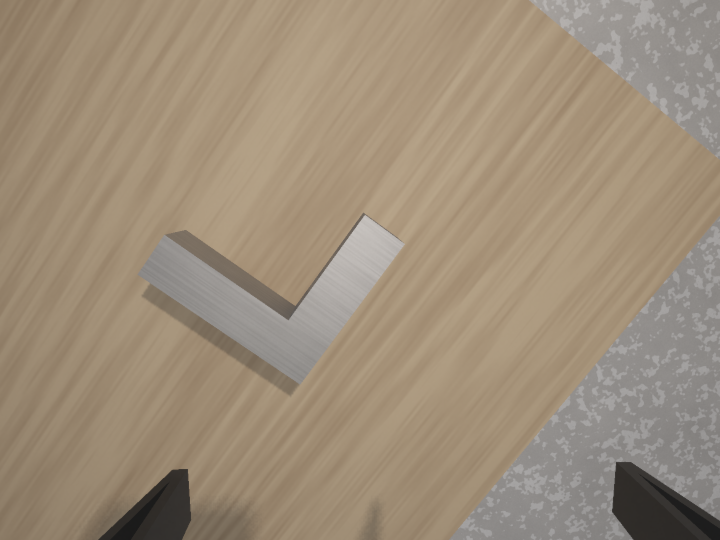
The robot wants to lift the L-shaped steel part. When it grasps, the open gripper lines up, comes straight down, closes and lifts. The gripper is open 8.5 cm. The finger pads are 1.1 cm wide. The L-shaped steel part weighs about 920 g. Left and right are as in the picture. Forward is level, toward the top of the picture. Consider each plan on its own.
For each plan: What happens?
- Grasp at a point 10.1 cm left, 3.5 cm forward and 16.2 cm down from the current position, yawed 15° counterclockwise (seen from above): It slips out as the fingers close.
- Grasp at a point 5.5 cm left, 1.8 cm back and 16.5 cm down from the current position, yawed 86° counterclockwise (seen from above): It swings in the fingers, since they grip too far from its center of mass.
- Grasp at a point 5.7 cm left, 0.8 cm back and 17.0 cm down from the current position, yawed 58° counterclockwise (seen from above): It's held firmly, and lifts cleanly.
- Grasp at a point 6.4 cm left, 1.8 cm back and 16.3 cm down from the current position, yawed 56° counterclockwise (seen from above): It's held firmly, and lifts cleanly.
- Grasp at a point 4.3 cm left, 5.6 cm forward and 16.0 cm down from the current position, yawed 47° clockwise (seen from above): A finger hits the L-shaped steel part on the way in.
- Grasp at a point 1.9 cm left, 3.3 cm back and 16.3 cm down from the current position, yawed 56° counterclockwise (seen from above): The fingers miss it, and close on air.
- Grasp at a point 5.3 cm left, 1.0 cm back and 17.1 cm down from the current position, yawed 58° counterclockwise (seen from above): It's held firmly, and lifts cleanly.
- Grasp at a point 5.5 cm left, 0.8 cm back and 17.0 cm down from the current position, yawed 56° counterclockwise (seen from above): It's held firmly, and lifts cleanly.
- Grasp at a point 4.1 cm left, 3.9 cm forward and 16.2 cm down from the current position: A finger hits the L-shaped steel part on the way in.
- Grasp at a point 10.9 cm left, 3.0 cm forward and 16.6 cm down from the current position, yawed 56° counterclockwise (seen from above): It swings in the fingers, since they grip too far from its center of mass.
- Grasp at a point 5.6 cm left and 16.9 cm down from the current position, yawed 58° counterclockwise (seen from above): It's held firmly, and lifts cleanly.
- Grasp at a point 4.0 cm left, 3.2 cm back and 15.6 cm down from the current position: It slips out as the fingers close.
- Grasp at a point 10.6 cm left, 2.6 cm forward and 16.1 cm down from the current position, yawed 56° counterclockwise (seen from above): It swings in the fingers, since they grip too far from its center of mass.
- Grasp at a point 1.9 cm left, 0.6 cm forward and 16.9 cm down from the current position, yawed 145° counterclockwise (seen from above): It's held firmly, and lifts cleanly.
